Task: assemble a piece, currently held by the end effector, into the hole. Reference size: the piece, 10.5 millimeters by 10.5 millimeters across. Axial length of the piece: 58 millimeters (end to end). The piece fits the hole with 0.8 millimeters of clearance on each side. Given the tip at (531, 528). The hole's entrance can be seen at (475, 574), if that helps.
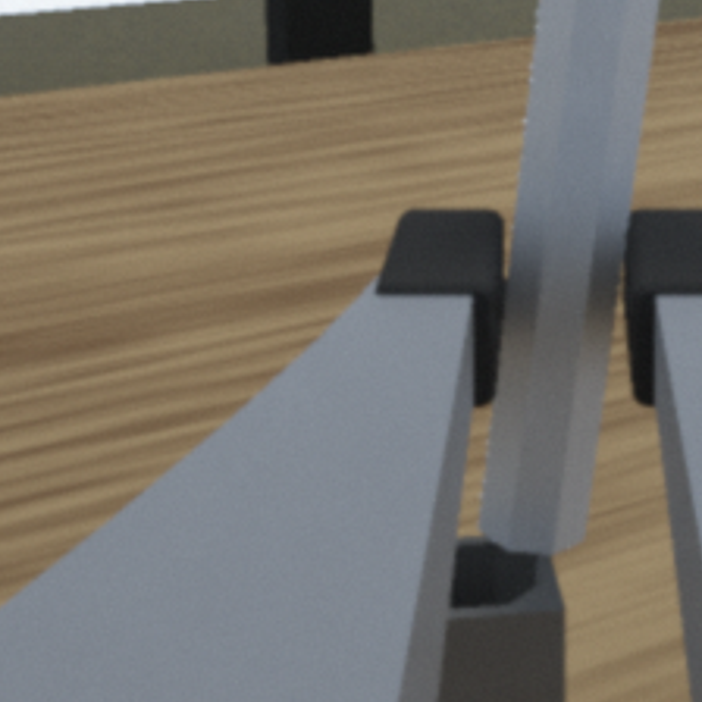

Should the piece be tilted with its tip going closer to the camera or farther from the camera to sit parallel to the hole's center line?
Closer
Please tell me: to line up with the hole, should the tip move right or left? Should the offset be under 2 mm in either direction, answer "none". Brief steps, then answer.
Tip at (531, 528), hole at (475, 574)
Gap along the axis ≈ 0.8 mm
Pushed straight in, it lands at (531, 536)
Its miss has a component of 56.2 px right
Scale that way ≈ 10.29 px/mm
Offset = 56.2 / 10.29 = 5.5 mm
Final answer: Left
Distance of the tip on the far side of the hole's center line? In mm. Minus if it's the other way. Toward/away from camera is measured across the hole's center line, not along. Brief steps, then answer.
Tip at (531, 528), hole at (475, 574)
Gap along the axis ≈ 0.8 mm
Pushed straight in, it lands at (531, 536)
Its miss has a component of 36.7 px farther from the camera
Scale that way ≈ 5.04 px/mm
Offset = 36.7 / 5.04 = 7.3 mm
Final answer: 7.3
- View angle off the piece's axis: 59°
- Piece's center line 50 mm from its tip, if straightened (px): (528, 33)
